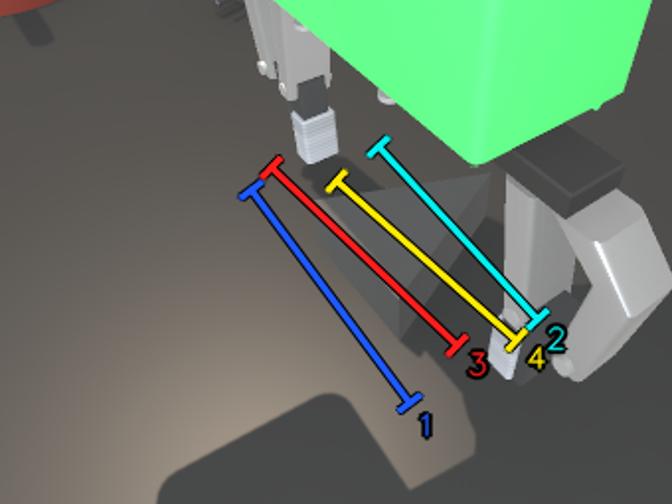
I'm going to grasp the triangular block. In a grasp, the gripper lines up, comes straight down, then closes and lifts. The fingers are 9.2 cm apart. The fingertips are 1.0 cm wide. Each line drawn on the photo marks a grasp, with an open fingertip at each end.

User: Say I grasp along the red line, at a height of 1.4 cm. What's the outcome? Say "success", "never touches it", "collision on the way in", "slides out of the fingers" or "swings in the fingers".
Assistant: success
